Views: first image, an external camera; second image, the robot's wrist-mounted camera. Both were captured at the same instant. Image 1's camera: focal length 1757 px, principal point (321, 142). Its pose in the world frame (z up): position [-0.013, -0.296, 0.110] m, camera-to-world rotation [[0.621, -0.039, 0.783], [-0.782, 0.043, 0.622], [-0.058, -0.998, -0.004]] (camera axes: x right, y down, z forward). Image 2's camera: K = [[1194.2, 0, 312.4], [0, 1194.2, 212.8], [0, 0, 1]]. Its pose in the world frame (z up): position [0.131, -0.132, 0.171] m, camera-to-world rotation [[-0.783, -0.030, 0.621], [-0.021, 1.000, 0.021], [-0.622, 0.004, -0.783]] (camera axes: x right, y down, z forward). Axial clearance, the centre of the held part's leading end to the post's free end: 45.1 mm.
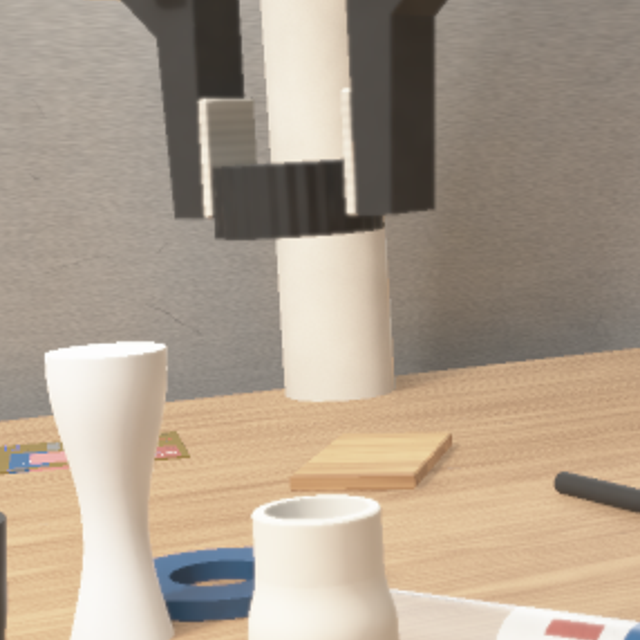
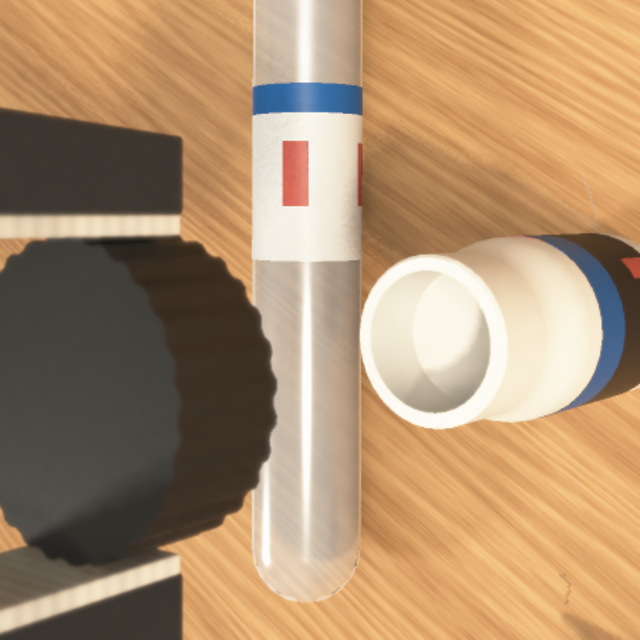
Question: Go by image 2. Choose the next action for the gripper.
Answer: It's lined up and straight, so guide it straight on.
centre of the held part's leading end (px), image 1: (300, 232)
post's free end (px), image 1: (316, 508)
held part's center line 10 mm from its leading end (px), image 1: (296, 171)
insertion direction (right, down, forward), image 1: [0.06, 1.00, 0.00]
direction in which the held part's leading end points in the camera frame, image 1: [0.06, 1.00, 0.00]
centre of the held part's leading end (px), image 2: (161, 383)
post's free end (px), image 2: (428, 341)
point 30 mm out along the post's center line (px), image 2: (267, 367)
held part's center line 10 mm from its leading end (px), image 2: (76, 397)
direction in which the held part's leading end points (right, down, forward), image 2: [0.62, -0.01, 0.78]
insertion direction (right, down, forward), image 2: [0.62, 0.00, 0.78]
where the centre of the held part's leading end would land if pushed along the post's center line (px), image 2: (430, 340)
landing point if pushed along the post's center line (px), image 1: (316, 508)
